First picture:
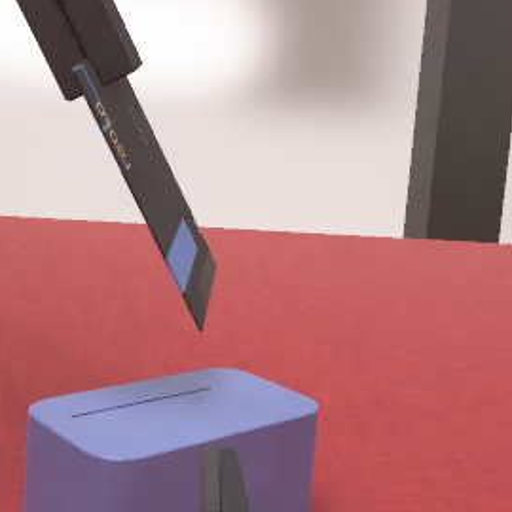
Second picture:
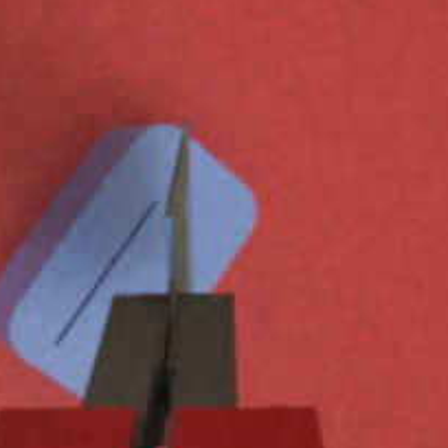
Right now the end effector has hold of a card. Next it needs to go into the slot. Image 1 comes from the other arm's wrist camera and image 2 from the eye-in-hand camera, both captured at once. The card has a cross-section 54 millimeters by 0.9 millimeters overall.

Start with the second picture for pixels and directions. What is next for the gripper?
Swing the card's rear end 20.0 degrees toward the top of the picture and 22.8 degrees away from the viewer, pivoting on its leading end. Twist it 42.2 degrees clockwise, as seen from its rear end. Shift the card 24 mm toward the bottom of the picture and 8 mm toward the viewer. Then slide it straight in.
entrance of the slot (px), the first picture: (146, 401)
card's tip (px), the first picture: (209, 296)
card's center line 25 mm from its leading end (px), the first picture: (177, 230)
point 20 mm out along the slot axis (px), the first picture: (150, 339)
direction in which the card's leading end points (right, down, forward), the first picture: [0.41, 0.88, 0.24]
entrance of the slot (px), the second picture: (106, 272)
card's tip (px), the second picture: (189, 210)
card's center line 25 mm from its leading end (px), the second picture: (185, 239)
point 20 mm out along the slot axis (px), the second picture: (129, 280)
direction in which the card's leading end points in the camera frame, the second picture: [-0.01, -0.38, 0.92]
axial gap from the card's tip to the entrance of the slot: 31 mm
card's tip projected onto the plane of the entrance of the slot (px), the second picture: (147, 204)
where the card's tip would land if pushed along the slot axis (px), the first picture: (202, 387)

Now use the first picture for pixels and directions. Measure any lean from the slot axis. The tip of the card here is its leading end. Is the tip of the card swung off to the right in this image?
Yes.

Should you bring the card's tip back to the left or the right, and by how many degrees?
The left, 28.8°
